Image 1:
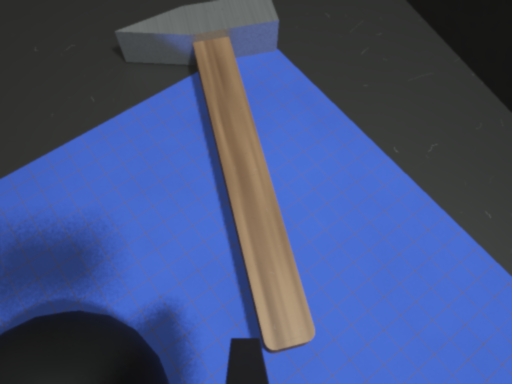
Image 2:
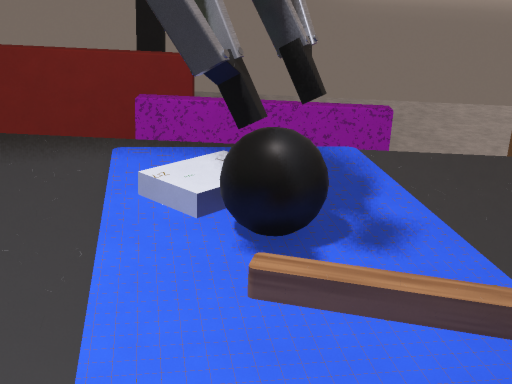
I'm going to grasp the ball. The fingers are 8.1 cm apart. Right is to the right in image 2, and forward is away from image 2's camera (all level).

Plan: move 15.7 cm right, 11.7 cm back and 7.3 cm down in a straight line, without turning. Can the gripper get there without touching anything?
No
